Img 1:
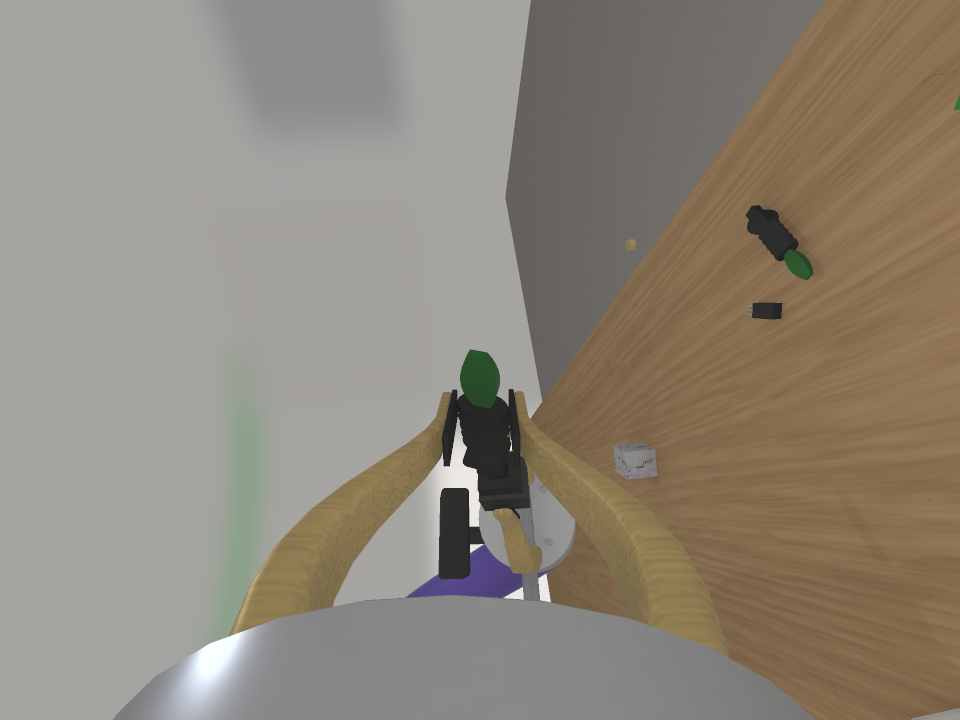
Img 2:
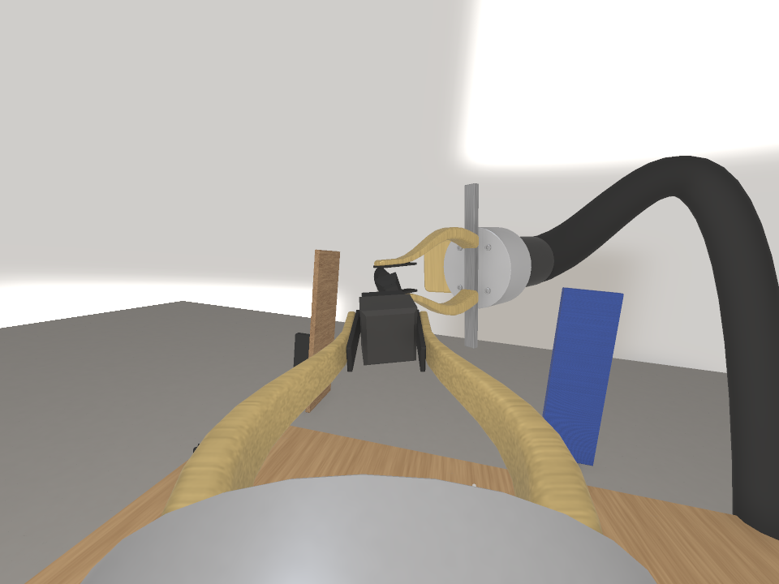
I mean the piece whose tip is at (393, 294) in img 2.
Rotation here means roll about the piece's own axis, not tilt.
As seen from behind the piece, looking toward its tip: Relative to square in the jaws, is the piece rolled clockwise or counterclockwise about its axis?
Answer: Clockwise
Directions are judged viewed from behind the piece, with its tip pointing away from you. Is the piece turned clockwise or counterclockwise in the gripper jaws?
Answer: Clockwise
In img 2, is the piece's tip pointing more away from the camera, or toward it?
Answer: Toward
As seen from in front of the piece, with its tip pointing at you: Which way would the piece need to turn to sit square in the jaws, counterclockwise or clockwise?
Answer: Clockwise
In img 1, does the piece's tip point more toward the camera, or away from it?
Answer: Away
